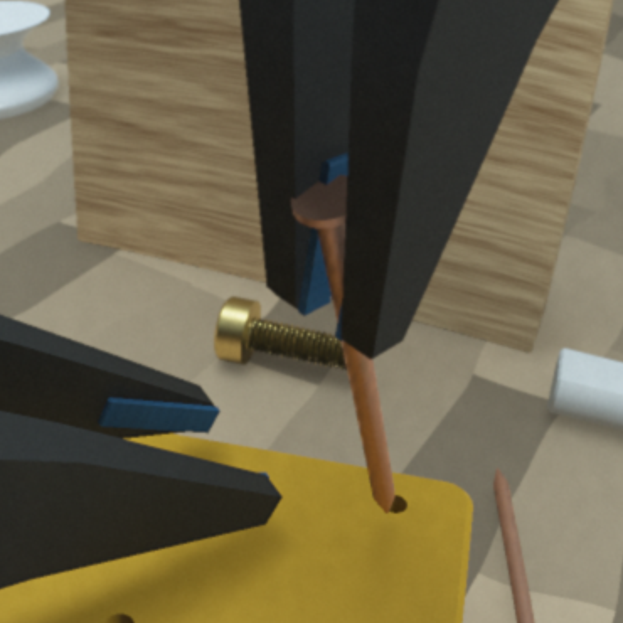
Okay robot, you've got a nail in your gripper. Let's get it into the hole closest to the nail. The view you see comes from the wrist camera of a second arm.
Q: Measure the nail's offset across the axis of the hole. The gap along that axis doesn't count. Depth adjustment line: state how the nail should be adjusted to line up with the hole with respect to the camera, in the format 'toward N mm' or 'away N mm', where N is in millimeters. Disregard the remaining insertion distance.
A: away 4 mm
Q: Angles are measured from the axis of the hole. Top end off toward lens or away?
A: toward
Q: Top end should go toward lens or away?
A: away
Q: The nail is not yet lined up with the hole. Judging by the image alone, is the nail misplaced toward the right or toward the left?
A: Toward the left
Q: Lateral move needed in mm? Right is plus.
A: 1 mm
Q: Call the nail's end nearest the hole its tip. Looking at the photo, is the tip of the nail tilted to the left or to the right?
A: To the right.
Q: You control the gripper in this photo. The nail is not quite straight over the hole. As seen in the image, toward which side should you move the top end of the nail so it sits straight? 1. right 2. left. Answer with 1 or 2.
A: 1
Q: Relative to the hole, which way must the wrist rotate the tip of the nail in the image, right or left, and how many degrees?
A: Left, 11 degrees
